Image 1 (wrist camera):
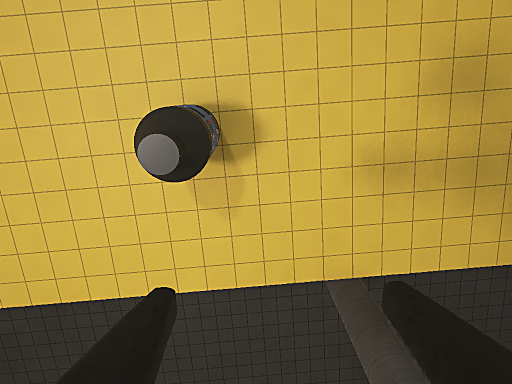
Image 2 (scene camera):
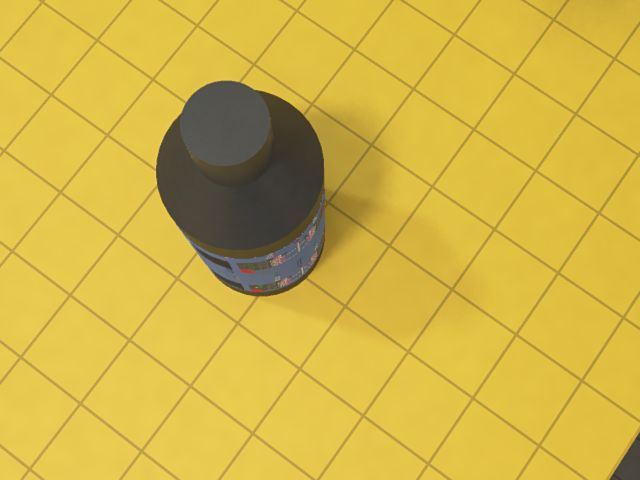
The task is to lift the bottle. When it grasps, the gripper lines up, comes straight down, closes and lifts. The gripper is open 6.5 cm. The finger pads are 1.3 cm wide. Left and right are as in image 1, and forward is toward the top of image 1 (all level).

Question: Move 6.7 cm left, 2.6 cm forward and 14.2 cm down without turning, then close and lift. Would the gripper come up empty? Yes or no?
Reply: No

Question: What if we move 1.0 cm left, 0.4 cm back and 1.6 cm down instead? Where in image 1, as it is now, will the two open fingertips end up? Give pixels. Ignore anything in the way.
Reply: [156, 287] and [337, 282]

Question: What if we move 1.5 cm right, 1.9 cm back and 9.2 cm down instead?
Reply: [234, 240] and [345, 238]

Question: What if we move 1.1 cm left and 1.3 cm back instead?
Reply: [144, 338] and [345, 332]

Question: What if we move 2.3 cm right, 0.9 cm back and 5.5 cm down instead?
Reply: [247, 253] and [383, 250]

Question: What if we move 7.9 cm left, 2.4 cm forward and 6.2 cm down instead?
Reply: [25, 182] and [168, 179]

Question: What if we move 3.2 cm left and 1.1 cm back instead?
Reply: [75, 336] and [279, 330]

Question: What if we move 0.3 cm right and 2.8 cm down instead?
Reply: [197, 261] and [362, 257]

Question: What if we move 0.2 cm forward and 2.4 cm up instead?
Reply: [157, 352] and [419, 343]
